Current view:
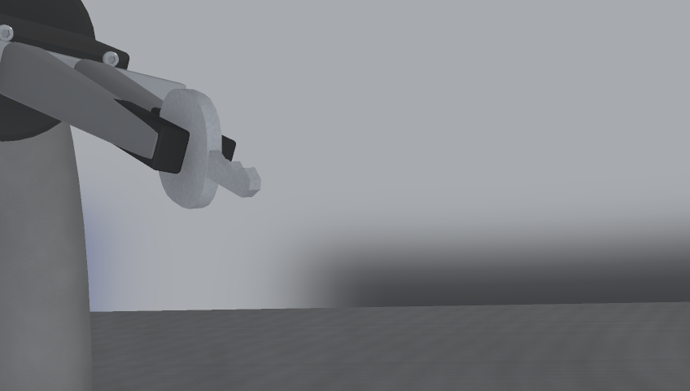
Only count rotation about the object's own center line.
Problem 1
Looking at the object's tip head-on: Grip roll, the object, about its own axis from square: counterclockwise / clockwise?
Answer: Counterclockwise
